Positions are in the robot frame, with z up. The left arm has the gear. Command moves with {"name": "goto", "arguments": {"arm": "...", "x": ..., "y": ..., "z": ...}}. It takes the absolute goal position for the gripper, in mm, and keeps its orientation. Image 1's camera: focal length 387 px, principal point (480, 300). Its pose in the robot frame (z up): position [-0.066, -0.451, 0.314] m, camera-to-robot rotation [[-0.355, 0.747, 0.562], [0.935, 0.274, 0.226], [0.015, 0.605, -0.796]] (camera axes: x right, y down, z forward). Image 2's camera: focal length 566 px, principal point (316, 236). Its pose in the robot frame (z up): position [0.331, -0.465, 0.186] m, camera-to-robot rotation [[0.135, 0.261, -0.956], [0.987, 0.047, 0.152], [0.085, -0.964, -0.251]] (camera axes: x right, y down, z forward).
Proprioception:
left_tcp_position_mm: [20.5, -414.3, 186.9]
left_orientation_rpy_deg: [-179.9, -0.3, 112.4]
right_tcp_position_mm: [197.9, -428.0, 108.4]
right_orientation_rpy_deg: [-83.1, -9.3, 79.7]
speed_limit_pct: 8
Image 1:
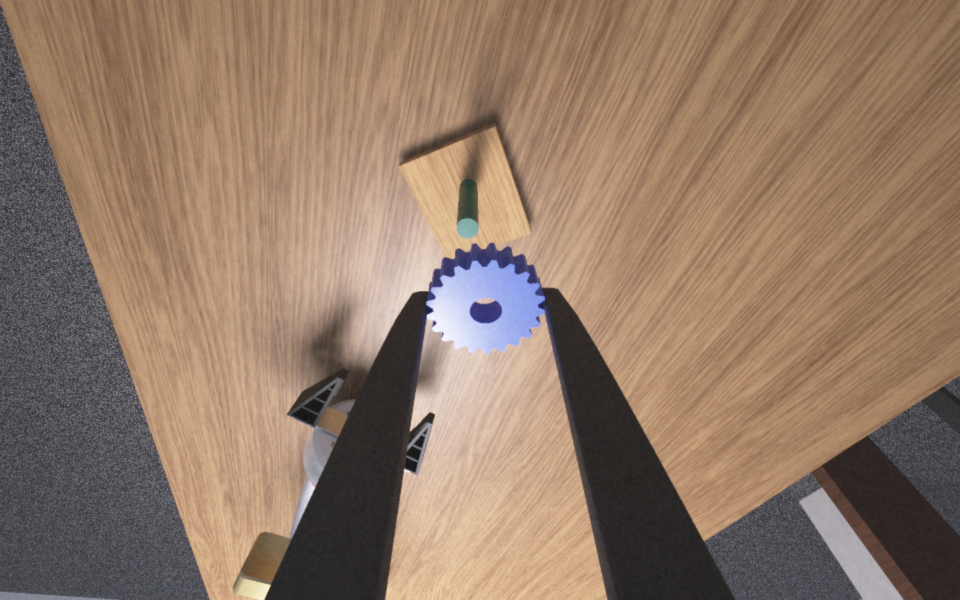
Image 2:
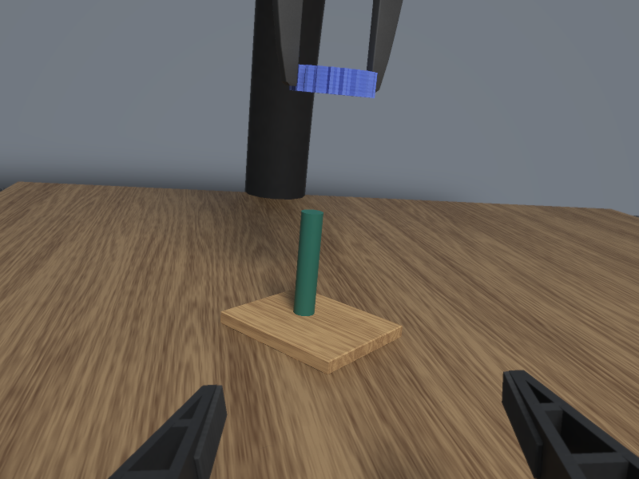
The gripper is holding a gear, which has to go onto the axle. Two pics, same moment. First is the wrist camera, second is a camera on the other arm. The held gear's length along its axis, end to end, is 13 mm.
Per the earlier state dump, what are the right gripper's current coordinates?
[197.9, -428.0, 108.4]
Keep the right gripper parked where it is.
{"name": "goto", "arguments": {"arm": "right", "x": 197.9, "y": -428.0, "z": 108.4}}
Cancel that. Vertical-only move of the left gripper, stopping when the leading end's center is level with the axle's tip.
{"name": "goto", "arguments": {"arm": "left", "x": 20.5, "y": -414.3, "z": 123.0}}
